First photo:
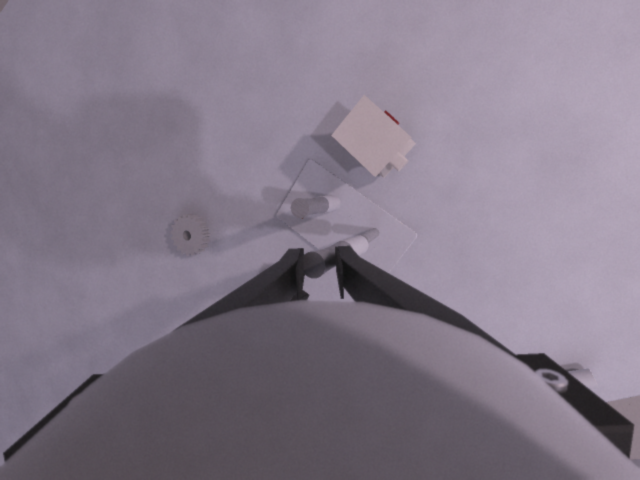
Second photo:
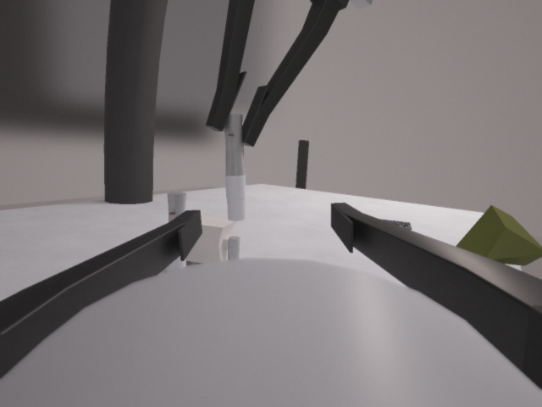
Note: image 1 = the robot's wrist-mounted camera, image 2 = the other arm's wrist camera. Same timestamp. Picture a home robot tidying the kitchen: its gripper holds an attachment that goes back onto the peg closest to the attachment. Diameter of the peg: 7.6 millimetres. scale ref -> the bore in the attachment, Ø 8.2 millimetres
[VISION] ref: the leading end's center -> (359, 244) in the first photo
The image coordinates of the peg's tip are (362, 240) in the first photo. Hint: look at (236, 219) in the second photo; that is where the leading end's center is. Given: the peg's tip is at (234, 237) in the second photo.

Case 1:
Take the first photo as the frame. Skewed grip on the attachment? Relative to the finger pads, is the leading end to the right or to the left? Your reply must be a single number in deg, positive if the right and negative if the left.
25
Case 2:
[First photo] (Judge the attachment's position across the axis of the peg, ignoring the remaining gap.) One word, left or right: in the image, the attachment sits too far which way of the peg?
right
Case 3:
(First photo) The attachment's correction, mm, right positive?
-1 mm
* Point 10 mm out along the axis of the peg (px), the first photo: (358, 242)
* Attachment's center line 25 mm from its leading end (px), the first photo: (345, 250)
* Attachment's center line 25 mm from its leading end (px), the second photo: (235, 181)
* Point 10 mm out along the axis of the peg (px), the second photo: (234, 223)
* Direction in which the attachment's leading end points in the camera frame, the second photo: [0.02, 0.98, 0.17]
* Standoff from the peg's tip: 1.3 cm
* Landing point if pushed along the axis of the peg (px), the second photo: (236, 237)
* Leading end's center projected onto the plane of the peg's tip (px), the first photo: (364, 241)
